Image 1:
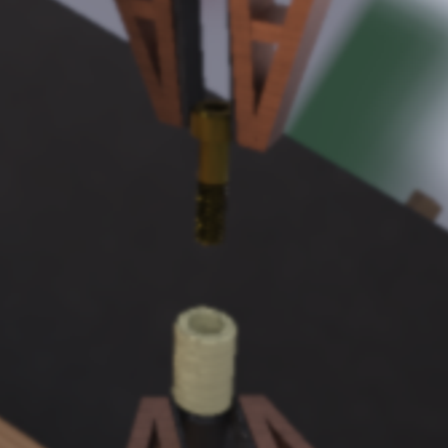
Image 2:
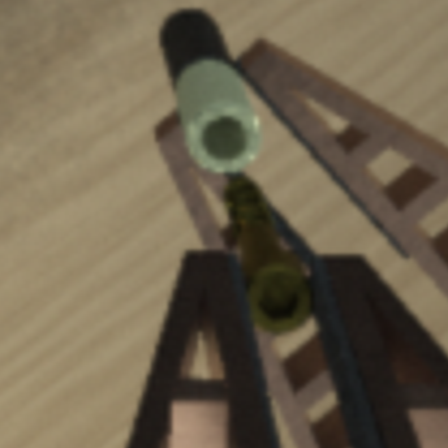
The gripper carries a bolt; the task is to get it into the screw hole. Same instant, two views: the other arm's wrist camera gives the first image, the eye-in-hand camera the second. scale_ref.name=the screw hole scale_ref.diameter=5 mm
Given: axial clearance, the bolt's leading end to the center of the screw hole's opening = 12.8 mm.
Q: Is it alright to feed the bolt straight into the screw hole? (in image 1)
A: Yes. It's lined up and straight, so slide it straight in.
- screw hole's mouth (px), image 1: [206, 323]
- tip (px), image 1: [209, 238]
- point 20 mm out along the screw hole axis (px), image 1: [213, 190]
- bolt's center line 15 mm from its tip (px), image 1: [215, 133]
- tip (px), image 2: [242, 195]
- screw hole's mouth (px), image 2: [224, 139]
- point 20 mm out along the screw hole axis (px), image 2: [258, 236]
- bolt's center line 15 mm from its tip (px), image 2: [270, 279]
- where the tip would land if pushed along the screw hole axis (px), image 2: [222, 136]
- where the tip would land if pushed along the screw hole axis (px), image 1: [205, 321]

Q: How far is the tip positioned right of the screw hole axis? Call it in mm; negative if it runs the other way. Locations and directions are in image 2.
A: -0.2
